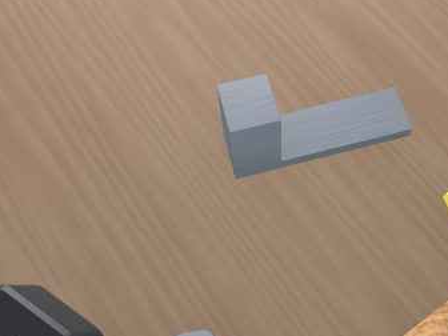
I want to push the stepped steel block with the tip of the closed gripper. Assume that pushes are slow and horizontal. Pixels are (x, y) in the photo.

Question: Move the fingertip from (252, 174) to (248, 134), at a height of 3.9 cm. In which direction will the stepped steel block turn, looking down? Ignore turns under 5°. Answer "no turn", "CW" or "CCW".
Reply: CW

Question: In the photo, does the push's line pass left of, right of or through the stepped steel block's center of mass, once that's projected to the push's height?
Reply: Left of it

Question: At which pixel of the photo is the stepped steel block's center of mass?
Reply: (278, 127)

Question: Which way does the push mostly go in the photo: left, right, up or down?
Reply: up
